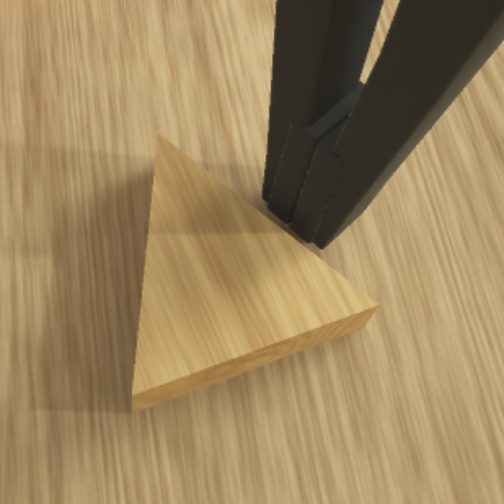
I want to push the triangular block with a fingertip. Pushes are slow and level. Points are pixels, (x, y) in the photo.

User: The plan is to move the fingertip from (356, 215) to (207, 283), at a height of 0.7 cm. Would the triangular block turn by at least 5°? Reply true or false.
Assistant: false
